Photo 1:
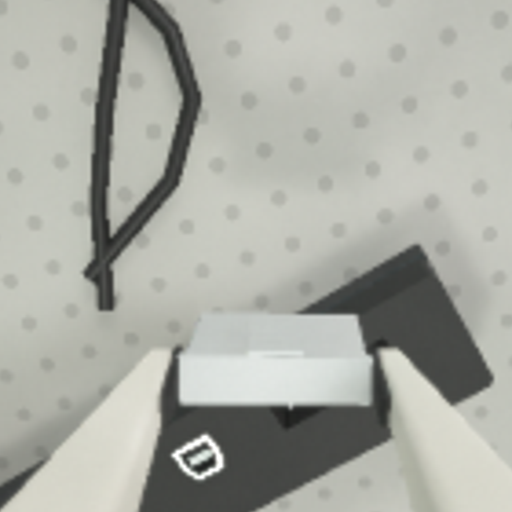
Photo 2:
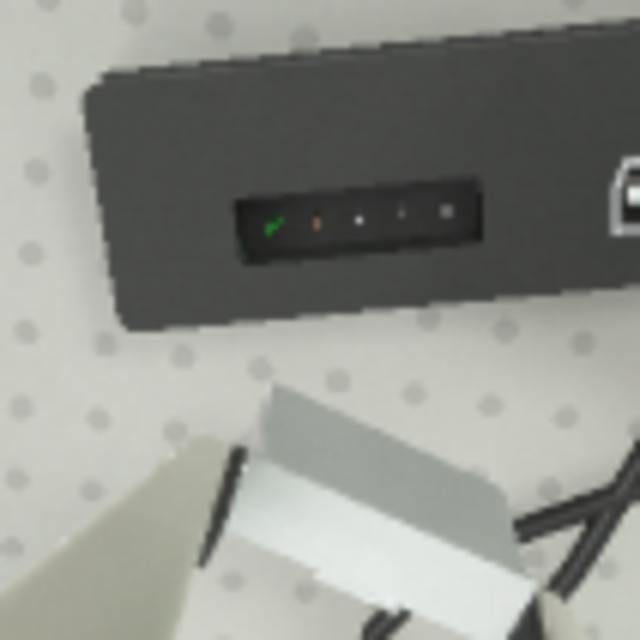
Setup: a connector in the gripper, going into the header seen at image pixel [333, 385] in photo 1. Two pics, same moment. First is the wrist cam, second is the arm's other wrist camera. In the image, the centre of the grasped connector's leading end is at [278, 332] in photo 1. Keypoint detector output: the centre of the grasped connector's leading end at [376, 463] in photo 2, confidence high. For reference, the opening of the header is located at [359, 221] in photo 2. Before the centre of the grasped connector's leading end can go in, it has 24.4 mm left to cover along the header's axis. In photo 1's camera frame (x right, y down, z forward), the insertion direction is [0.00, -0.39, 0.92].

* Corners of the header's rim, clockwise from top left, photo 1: [266, 403], [384, 337], [401, 366], [285, 430]
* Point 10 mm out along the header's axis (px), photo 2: [358, 234]

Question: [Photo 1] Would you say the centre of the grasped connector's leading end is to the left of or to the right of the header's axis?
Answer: Left

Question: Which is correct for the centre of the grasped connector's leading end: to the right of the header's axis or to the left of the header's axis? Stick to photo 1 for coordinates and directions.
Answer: Left
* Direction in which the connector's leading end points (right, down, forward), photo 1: [0.02, -0.36, 0.93]

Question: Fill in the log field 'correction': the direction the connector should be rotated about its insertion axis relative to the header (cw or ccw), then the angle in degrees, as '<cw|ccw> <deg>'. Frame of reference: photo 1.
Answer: ccw 31.6

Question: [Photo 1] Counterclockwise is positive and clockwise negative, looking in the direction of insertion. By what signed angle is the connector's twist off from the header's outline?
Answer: -31.6°
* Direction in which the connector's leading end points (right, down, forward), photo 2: [-0.01, -0.42, 0.91]

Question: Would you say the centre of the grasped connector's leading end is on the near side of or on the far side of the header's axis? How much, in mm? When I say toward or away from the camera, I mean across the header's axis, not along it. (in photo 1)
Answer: 23.9 mm to the near side

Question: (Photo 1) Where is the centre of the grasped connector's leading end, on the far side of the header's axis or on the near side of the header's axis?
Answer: Near side

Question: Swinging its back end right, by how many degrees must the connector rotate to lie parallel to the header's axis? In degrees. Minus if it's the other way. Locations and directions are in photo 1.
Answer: 1.2
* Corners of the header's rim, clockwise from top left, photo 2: [231, 199], [480, 175], [484, 244], [240, 266]
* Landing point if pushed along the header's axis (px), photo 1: [277, 298]
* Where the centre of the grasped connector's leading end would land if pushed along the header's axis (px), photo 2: [376, 409]

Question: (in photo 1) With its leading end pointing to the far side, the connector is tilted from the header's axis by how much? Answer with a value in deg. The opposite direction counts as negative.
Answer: 1.7

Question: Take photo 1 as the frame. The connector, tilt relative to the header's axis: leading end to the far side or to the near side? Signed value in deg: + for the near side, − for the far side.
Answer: -1.7
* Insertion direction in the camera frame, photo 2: [0.00, -0.39, 0.92]
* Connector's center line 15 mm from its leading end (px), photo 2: [378, 509]
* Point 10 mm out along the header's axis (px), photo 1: [336, 401]

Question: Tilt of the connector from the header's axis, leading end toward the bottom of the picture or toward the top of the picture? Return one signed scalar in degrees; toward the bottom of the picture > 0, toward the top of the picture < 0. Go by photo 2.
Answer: -2.0

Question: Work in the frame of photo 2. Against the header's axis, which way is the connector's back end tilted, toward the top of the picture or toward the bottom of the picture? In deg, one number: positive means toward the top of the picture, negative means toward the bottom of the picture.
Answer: -2.0
